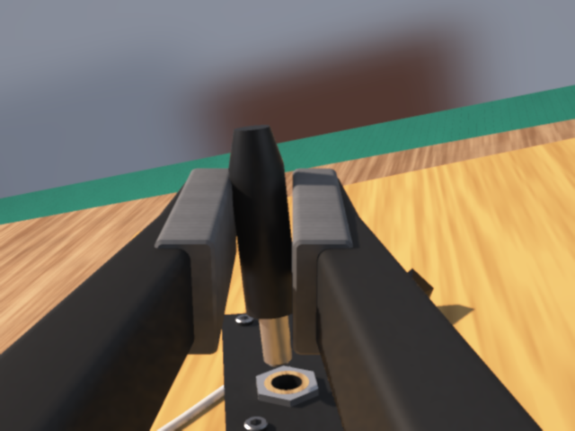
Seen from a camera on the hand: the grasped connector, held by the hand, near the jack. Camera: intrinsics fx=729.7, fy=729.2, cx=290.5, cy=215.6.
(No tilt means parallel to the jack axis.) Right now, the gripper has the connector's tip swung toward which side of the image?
Right

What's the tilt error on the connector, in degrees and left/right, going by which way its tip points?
4° right

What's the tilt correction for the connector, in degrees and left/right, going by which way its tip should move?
4° left

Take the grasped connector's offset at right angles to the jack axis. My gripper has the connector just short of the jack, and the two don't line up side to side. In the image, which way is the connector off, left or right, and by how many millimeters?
Left, 1.4 mm

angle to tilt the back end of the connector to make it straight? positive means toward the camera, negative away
+3°

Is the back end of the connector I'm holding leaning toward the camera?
No.

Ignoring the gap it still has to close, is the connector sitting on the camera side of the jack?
Yes

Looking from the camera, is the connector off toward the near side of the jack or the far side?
Near side
